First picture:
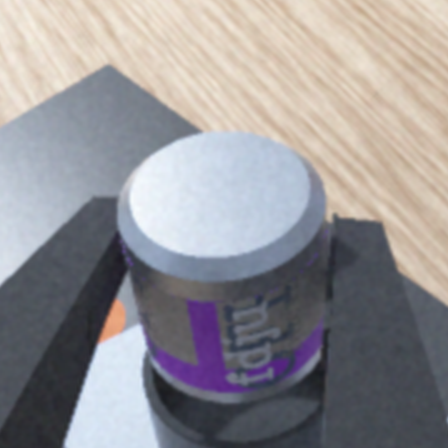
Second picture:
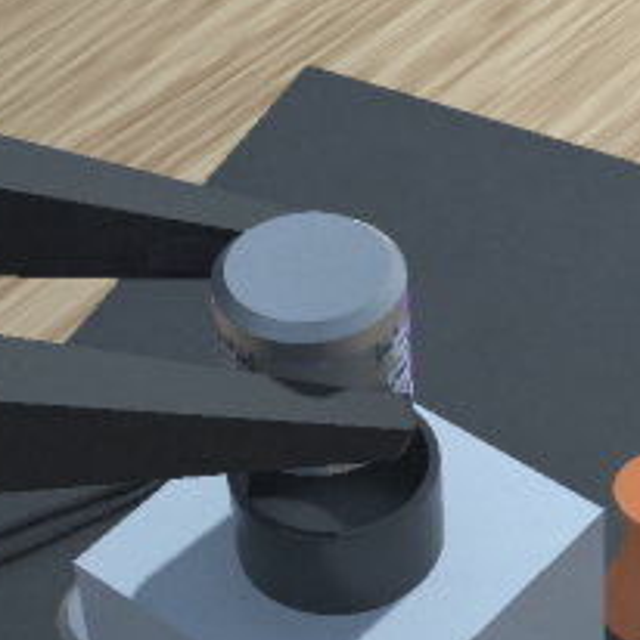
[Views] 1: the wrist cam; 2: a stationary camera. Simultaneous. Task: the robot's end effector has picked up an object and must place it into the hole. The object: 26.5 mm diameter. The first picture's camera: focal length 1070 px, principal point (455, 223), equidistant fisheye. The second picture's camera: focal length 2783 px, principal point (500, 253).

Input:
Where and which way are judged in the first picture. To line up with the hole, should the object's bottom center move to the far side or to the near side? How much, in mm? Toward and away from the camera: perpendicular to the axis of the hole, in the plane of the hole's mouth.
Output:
1.4 mm to the far side

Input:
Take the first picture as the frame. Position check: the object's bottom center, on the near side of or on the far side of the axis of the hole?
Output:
near side

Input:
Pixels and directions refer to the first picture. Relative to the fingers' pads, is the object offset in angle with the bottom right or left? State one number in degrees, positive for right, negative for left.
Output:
4

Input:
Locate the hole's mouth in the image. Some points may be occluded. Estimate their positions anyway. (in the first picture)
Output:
(242, 363)

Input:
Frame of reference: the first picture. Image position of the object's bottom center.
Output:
(237, 334)

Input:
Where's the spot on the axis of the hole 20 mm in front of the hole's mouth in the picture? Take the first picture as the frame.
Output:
(233, 277)

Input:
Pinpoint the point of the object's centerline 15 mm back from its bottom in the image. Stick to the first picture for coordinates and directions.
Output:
(228, 264)

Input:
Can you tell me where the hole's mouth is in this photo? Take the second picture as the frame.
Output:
(333, 460)

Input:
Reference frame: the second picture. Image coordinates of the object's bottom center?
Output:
(319, 418)

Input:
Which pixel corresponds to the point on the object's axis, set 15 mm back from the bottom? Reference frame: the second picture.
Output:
(313, 340)

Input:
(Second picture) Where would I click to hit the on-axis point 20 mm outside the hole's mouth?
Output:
(324, 360)

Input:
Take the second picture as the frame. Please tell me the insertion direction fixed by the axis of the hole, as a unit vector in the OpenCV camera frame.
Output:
[0.02, 0.74, 0.67]

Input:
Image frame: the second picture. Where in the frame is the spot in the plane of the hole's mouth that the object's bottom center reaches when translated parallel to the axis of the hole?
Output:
(323, 462)

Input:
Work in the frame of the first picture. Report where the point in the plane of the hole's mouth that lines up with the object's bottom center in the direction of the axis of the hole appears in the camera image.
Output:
(241, 371)
